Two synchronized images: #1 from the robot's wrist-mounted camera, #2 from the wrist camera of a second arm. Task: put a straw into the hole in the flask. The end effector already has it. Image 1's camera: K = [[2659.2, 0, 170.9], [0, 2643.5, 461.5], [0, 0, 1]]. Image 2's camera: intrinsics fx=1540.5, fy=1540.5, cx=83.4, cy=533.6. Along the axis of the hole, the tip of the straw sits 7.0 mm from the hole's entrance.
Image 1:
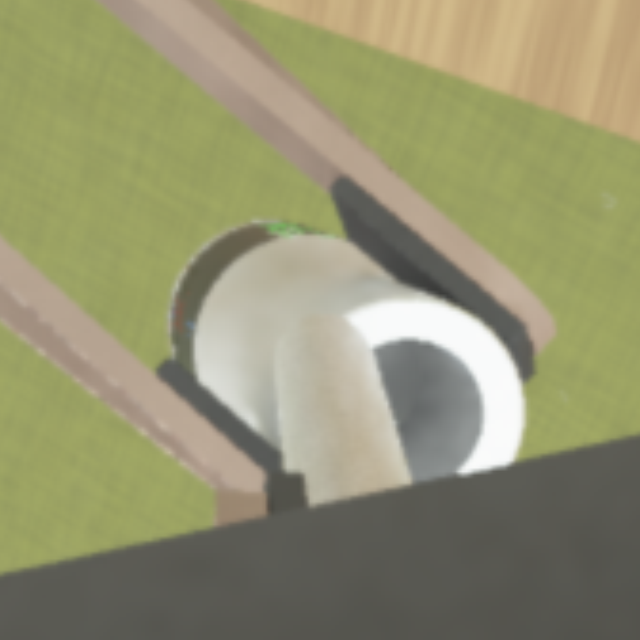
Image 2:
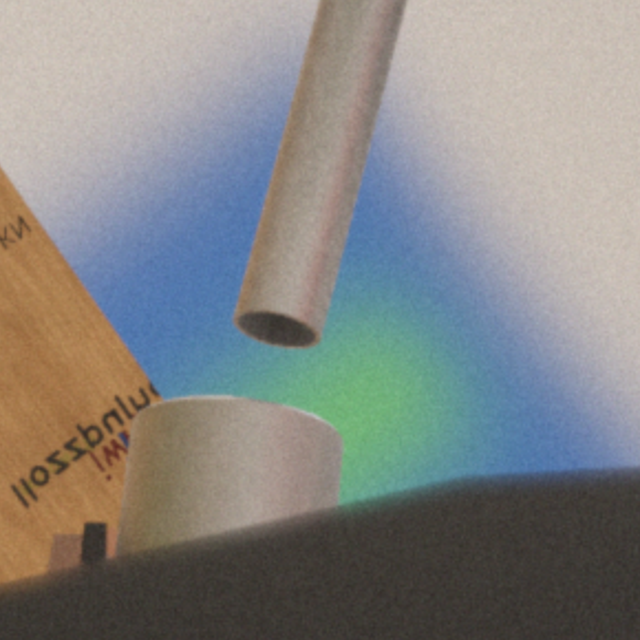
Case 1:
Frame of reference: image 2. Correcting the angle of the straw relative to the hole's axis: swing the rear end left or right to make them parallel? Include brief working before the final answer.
Tip at [276, 329]
30 mm back along its center line: [350, 48]
If it were straight, that would be at [306, 43]
The difference has a component of 44.6 px right
At about 10.38 px/mm, that's 44.6 / 10.38 = 4.3 mm
Its rear end leans asin(4.3 / 30) = 8° that way, so its tip points left
Answer: Left
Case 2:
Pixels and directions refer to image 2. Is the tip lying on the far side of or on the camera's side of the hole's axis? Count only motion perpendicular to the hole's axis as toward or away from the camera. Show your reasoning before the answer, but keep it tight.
Image 2: tip at [276, 329], hole at [237, 431]
Image 1: tip at [323, 362], hole at [407, 415]
Let g be the gap along the axis, d the offset away from image 2's camera, and s the offset to the right in image 2
s ≈ 2.7 mm
In image 2 it looks 9.7 mm out along the axis: 0.95 g - 0.32 d = 9.7
In image 1 it looks -8.3 mm out along the axis: 0.22 g + 0.95 d - 0.24 s = -8.3
Solving: g = 7.0 mm, d = -9.7 mm
Answer: Camera's side
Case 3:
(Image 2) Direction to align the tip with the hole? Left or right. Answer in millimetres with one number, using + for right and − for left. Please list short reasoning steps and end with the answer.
Tip at [276, 329], hole at [237, 431]
Gap along the axis ≈ 7.0 mm
Pushed straight in, it lands at [269, 400]
Its miss has a component of 28.7 px right
Scale that way ≈ 10.62 px/mm
Offset = 28.7 / 10.62 = 2.7 mm
Answer: -2.7
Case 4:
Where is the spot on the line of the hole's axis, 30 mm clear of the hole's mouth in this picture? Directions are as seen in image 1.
[480, 465]
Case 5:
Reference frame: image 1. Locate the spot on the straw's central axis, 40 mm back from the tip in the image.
[346, 475]
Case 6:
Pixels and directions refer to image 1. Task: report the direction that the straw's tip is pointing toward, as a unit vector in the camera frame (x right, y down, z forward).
[0.02, -0.23, 0.97]
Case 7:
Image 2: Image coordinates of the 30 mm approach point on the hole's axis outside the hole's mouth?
[267, 155]
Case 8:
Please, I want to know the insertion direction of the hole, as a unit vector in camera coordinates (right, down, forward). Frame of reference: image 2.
[-0.13, 0.96, -0.24]
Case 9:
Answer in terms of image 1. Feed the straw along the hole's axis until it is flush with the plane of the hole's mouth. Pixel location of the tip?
[310, 353]
